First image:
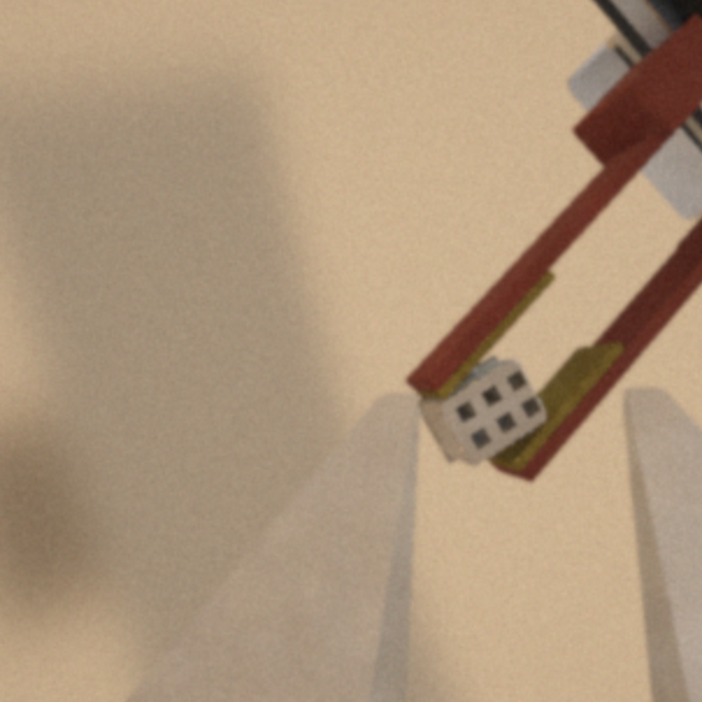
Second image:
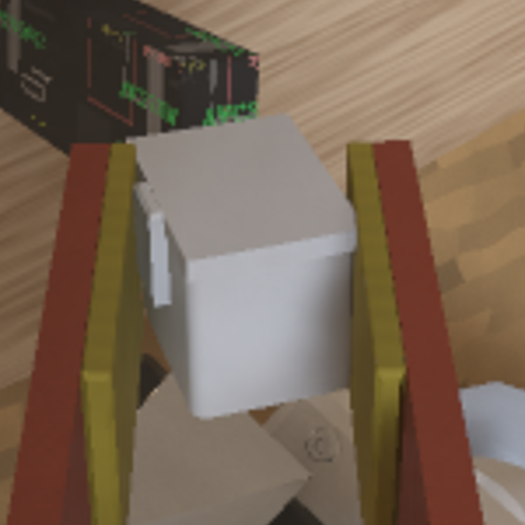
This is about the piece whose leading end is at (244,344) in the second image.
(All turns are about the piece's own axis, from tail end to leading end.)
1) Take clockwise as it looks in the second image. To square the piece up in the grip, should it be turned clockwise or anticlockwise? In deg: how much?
Clockwise, 16.6 degrees
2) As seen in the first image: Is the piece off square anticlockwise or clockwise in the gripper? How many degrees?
Clockwise, 16.6 degrees
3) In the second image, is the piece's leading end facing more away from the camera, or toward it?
Away
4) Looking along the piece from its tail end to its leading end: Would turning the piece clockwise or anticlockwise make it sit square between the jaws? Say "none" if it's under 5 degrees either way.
Clockwise
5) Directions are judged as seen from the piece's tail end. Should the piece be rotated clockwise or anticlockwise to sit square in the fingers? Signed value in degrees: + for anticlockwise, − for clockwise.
-16.6
